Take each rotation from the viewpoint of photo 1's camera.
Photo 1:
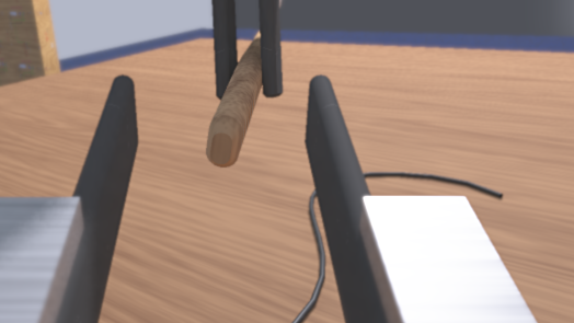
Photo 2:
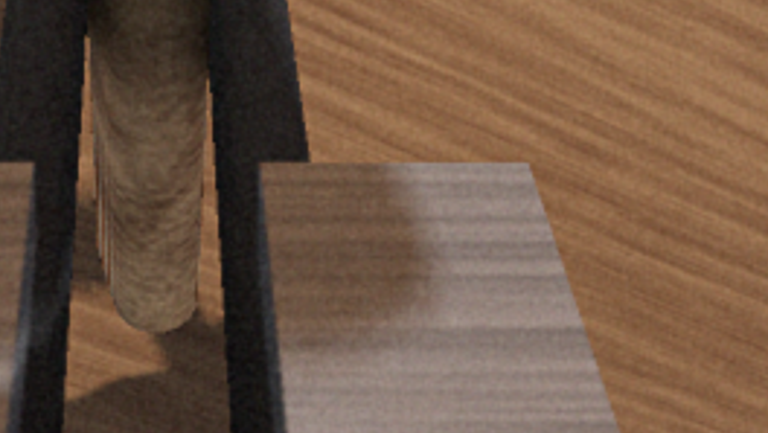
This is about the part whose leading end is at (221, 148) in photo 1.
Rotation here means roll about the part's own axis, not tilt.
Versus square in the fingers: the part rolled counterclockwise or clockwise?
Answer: Clockwise

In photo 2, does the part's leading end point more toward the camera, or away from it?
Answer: Away

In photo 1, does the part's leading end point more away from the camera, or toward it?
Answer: Toward

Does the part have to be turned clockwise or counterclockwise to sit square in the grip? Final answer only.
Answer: Counterclockwise
